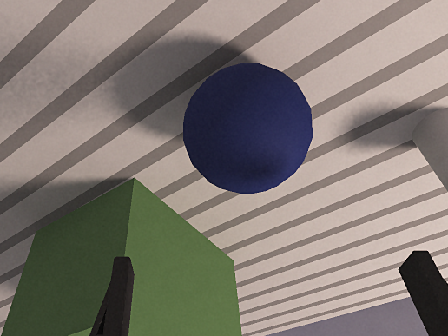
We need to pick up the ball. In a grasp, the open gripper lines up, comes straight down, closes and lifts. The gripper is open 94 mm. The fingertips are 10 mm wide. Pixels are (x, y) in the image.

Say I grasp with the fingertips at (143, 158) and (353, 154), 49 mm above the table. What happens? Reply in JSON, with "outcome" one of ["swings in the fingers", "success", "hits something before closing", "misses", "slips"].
{"outcome": "slips"}
